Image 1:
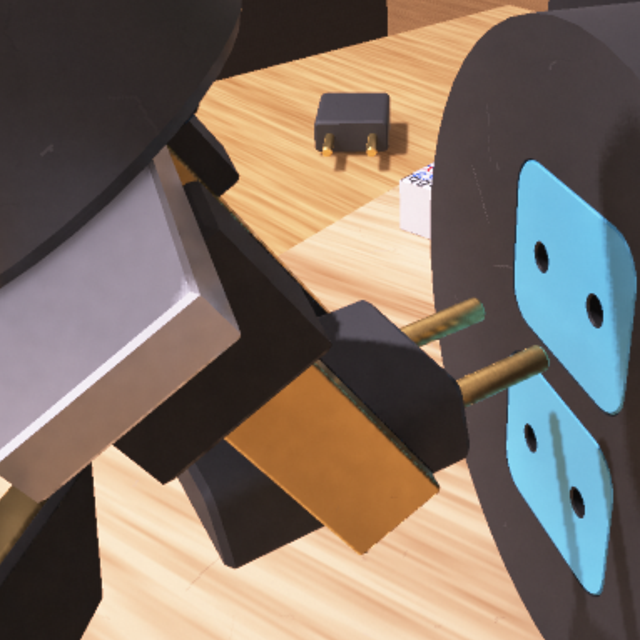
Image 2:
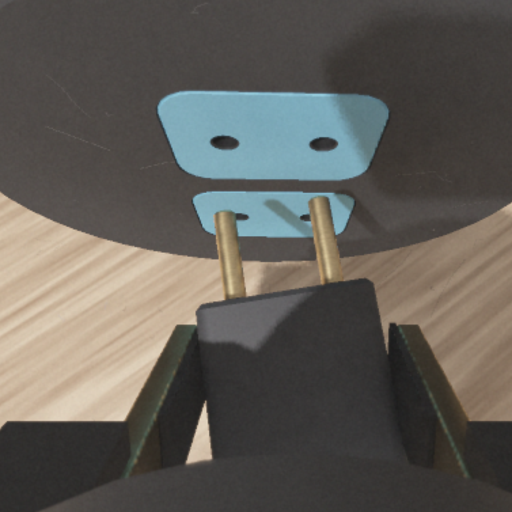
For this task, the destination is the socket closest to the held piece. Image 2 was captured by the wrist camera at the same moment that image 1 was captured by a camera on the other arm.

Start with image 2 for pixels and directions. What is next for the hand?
Swing the held piece's tail end 9 deg left and 7 deg closer to the camera, pivoting on its leading end. Twist it 3 deg clockwise, as seen from its tail end. Shift the held piece 7.7 mm closer to the camera. Then guide it straight in.
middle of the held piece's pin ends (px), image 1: (510, 331)
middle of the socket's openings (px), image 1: (566, 282)
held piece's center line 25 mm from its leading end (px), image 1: (376, 389)
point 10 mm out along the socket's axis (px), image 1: (511, 293)
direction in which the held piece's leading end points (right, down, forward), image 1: [0.87, -0.34, 0.36]
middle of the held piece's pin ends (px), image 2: (271, 205)
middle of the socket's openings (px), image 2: (274, 143)
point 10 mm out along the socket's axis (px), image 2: (273, 191)
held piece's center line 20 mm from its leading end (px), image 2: (286, 304)
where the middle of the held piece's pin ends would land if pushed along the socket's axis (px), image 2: (271, 162)
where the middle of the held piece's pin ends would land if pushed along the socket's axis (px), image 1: (562, 320)

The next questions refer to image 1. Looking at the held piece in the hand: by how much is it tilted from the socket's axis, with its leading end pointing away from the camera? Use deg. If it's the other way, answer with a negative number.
3

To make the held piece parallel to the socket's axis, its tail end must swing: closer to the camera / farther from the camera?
farther

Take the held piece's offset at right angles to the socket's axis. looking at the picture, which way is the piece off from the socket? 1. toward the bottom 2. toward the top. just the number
1

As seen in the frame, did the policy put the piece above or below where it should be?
Below
